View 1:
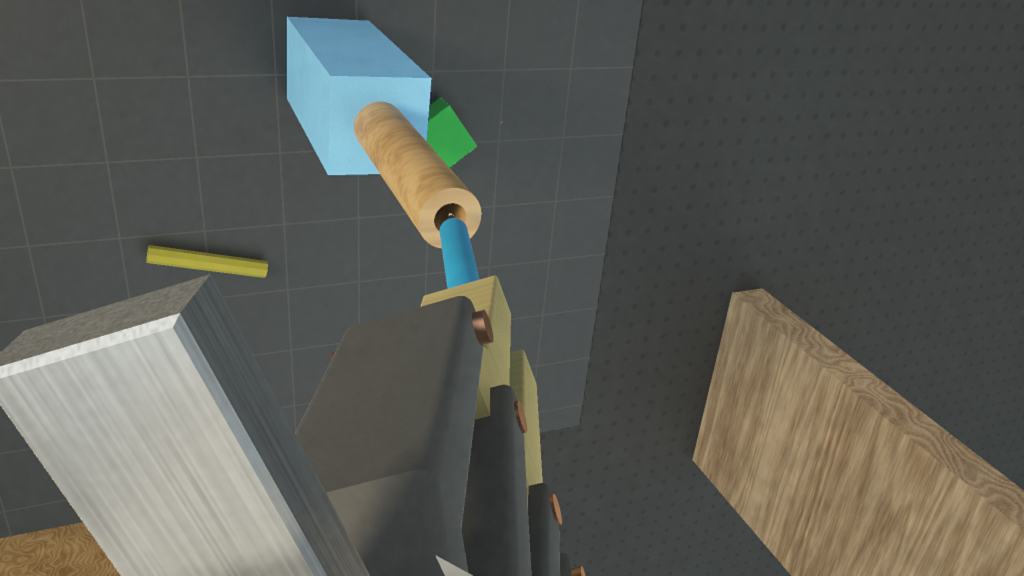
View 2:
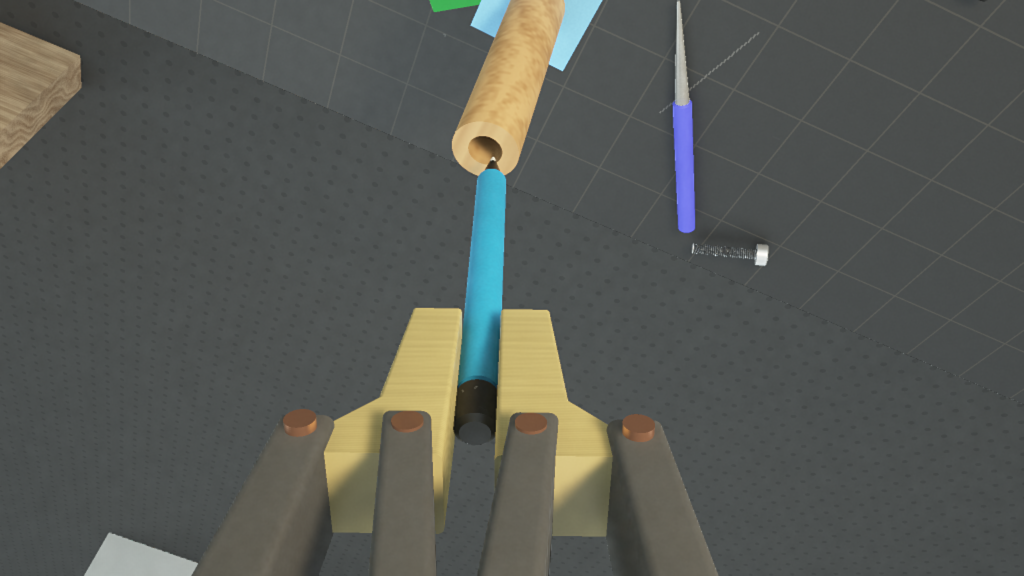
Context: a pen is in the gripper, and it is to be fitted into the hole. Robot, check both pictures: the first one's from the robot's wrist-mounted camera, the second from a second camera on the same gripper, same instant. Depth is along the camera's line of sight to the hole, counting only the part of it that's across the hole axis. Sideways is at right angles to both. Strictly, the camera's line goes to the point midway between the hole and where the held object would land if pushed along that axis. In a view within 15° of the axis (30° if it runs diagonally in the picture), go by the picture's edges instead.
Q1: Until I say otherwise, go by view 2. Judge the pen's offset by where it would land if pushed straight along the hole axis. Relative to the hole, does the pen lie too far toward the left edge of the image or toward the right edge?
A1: It lies too far toward the right edge.
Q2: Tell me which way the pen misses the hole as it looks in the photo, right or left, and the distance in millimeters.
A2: Right, 2.7 millimeters
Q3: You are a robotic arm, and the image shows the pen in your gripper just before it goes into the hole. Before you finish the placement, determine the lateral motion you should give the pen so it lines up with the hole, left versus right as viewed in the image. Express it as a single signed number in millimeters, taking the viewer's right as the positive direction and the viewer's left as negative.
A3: -2.7 mm
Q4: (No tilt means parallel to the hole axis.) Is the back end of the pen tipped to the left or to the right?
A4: right
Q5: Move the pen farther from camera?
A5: Yes
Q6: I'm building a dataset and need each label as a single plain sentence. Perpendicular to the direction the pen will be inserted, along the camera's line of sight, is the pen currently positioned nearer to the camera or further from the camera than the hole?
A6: It is positioned nearer to the camera.
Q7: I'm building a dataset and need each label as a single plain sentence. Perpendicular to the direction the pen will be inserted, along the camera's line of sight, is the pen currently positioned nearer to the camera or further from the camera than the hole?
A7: It is positioned nearer to the camera.
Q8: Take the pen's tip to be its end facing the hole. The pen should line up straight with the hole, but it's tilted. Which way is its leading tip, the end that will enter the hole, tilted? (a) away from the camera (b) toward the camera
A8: a
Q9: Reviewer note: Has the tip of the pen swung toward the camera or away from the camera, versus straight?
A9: The tip has swung 15° away from the camera.
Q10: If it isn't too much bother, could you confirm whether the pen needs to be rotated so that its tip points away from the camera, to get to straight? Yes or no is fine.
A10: No
